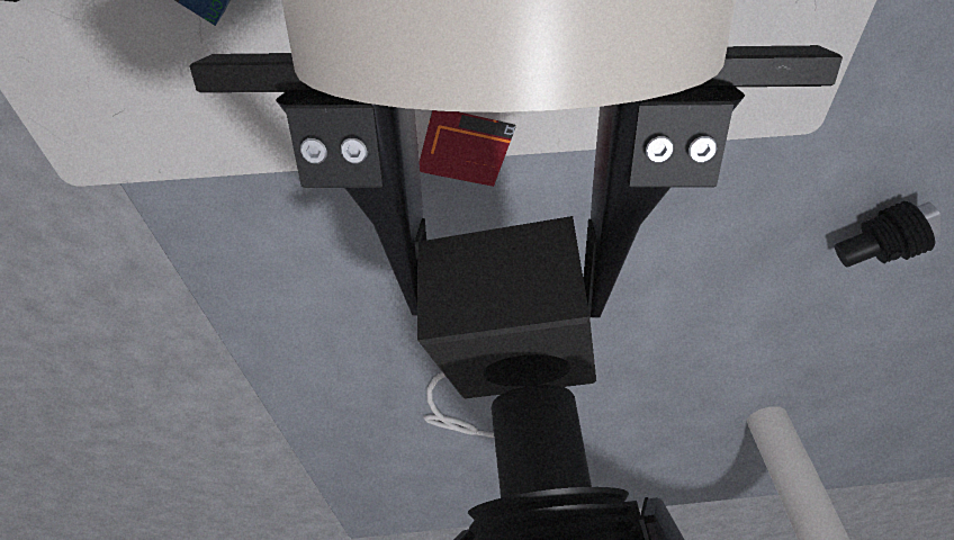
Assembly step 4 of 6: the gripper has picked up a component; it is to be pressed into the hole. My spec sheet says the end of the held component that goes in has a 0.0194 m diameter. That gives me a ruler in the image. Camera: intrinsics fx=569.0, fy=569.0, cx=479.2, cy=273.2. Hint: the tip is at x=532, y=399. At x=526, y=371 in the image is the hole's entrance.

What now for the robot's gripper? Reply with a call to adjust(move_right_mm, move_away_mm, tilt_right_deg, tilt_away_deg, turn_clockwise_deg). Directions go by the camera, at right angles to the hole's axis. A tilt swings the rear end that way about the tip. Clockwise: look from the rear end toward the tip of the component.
adjust(-0.7, 6.8, -2, 1, 0)
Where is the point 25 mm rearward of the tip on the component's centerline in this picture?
x=549, y=515
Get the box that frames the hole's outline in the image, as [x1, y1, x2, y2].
[482, 354, 570, 386]
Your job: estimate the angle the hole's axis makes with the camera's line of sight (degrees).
69.8°
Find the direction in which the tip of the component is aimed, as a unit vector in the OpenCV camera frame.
[-0.09, -0.85, 0.52]
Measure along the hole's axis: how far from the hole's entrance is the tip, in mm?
9.4 mm
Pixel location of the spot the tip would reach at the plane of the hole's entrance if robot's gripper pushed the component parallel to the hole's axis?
x=528, y=361
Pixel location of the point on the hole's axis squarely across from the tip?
x=530, y=408
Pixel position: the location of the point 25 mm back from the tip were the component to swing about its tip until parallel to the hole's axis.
x=544, y=515
